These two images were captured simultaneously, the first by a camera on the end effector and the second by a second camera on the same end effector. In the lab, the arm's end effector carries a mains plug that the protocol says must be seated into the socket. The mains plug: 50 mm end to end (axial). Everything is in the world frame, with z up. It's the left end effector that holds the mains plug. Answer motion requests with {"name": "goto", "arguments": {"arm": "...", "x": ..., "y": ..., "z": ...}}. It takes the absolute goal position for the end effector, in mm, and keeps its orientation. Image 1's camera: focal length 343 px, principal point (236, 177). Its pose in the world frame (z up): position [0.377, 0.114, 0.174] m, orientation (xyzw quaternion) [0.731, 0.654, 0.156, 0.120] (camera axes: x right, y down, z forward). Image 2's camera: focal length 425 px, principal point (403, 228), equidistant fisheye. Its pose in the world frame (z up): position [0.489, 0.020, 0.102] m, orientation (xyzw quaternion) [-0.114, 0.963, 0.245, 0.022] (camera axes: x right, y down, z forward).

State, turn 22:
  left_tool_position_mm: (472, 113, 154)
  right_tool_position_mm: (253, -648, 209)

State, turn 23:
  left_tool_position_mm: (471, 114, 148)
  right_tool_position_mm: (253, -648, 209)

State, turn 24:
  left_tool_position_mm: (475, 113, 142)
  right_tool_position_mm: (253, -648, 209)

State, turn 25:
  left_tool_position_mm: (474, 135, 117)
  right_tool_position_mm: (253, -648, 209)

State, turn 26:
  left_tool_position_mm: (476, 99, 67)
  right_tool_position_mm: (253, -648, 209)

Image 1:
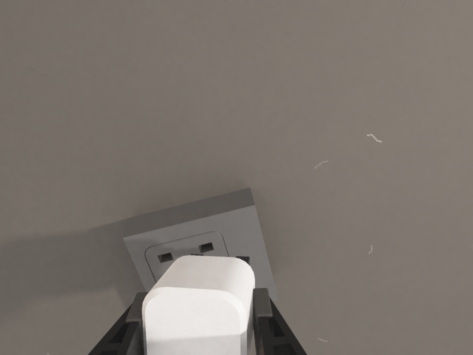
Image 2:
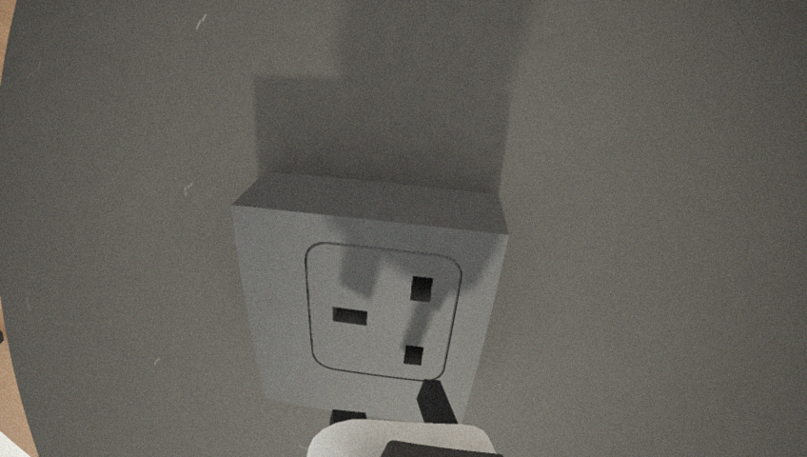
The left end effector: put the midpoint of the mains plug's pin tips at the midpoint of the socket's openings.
{"name": "goto", "arguments": {"arm": "left", "x": 481, "y": 83, "z": 49}}
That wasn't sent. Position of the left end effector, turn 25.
(474, 135, 117)
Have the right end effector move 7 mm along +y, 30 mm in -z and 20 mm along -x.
{"name": "goto", "arguments": {"arm": "right", "x": 233, "y": -641, "z": 179}}
